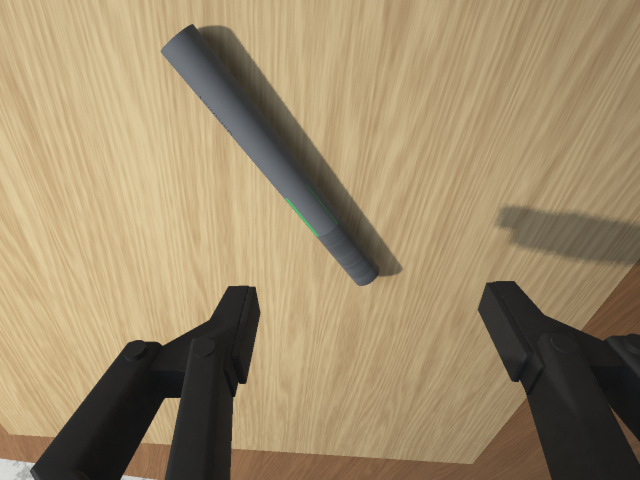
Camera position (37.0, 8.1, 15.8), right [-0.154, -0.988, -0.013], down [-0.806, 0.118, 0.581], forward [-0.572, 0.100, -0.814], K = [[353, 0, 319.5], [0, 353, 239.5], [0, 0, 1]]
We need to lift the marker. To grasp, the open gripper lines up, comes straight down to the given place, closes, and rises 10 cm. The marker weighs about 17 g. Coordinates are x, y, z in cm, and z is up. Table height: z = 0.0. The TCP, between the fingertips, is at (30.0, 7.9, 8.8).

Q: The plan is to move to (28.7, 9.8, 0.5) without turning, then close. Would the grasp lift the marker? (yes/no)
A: yes
